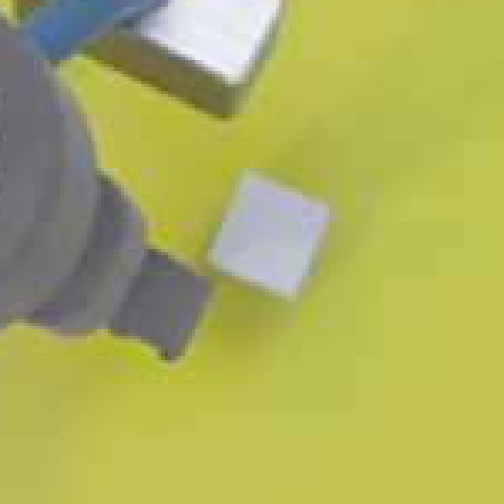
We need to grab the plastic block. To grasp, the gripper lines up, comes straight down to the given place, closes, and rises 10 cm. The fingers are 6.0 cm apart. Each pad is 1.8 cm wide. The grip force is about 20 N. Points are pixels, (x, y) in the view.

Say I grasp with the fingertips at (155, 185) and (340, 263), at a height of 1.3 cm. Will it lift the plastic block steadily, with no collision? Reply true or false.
true
